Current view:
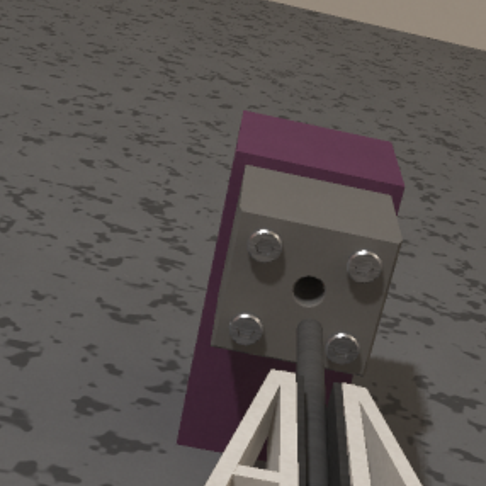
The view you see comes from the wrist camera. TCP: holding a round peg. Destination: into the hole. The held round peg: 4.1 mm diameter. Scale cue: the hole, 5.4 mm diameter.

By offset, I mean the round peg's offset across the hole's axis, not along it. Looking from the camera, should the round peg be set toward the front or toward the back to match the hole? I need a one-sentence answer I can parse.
It should be set toward the back.
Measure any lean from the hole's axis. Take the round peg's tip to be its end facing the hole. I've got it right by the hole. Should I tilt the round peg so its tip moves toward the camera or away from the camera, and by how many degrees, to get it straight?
Tip away from the camera, 2°
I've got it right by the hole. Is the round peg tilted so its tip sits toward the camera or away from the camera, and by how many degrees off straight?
Tip toward the camera, 2°
